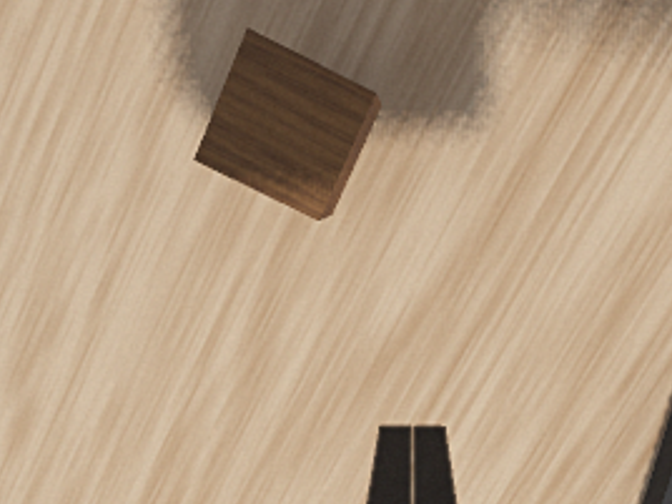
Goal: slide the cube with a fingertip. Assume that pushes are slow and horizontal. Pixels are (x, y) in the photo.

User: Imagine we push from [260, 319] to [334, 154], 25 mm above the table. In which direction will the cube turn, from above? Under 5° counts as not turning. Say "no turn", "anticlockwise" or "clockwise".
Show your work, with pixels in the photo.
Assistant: In the photo, it goes mostly up.
The center of mass is at [294, 131].
The push's line passes right of the center of mass.
Pushing up, right of the center of mass, turns it counterclockwise.
Answer: anticlockwise
